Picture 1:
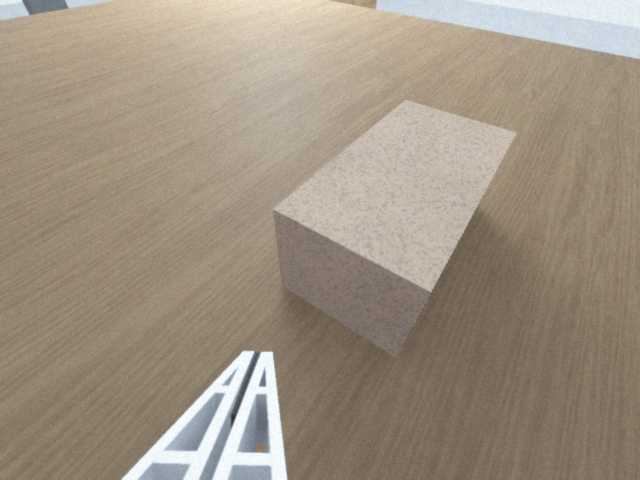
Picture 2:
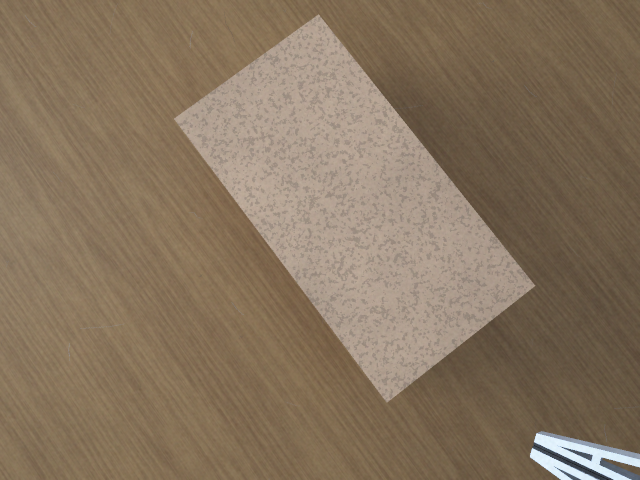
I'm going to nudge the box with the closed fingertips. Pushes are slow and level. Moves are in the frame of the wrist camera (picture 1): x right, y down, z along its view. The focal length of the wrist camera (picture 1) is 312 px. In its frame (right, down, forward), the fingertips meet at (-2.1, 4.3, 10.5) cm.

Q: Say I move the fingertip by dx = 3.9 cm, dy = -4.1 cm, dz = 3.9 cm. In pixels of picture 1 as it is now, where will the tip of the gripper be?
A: (359, 244)

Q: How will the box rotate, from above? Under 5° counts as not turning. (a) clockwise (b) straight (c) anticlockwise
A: b

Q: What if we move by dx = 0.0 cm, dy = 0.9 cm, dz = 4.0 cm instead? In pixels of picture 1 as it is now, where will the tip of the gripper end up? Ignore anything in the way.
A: (276, 353)
